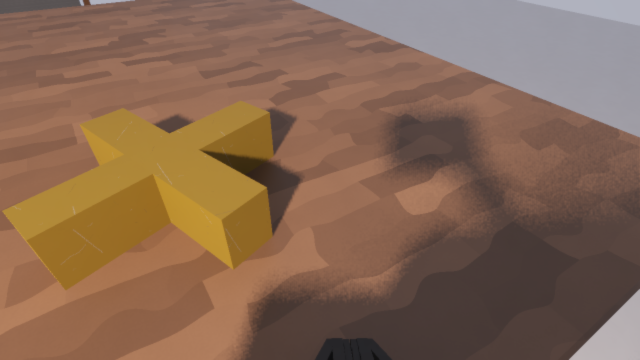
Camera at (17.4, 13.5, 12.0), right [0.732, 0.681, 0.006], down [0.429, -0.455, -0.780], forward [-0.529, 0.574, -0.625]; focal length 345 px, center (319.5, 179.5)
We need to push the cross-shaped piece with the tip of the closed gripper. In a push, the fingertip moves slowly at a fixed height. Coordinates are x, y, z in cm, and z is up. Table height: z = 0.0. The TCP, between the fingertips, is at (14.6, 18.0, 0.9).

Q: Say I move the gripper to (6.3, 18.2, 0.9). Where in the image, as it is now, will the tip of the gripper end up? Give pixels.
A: (208, 219)

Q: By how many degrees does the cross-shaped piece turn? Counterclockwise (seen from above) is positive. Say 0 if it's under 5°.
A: 0

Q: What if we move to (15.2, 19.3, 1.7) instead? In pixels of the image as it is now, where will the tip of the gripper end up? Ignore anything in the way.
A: (389, 319)

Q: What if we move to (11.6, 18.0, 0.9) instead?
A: (285, 292)

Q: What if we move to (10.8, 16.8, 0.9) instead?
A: (245, 300)

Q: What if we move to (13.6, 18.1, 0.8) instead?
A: (326, 328)

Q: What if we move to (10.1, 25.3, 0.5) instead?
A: (369, 187)

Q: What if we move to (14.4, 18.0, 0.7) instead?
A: (343, 347)
